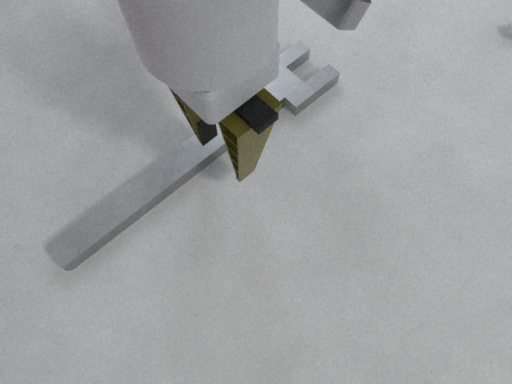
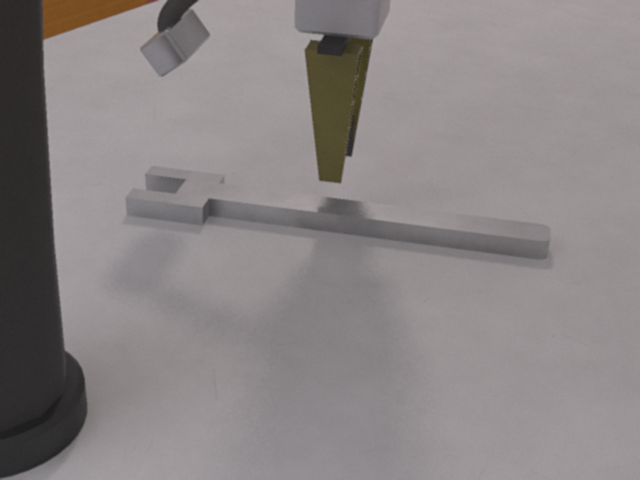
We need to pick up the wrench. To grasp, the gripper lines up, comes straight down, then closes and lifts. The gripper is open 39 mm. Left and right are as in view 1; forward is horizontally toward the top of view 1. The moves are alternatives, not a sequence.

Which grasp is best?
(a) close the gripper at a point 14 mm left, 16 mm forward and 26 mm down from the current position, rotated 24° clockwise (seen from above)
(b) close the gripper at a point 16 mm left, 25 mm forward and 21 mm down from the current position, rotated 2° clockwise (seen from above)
(b)

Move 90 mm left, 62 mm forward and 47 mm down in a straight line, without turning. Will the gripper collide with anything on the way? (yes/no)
yes

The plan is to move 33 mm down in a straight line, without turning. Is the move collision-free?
No

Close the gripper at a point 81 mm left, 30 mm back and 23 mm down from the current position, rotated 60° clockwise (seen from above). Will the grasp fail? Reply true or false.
true

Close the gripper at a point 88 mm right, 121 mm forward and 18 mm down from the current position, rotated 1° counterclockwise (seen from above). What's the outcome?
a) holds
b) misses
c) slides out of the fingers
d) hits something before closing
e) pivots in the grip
b

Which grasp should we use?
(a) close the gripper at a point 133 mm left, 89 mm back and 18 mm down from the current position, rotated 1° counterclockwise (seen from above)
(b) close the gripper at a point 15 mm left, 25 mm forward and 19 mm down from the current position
(b)

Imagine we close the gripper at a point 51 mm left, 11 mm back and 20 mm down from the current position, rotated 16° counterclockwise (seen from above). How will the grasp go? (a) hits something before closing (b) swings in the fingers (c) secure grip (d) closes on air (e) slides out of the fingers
b

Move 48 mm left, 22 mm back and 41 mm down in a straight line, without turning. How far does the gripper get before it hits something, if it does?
About 25 mm

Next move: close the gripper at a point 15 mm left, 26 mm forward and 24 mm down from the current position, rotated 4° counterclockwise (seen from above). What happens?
It's held firmly, and lifts cleanly.

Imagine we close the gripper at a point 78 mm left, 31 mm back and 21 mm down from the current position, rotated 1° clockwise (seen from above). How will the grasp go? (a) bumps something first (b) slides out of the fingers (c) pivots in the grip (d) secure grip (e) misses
c
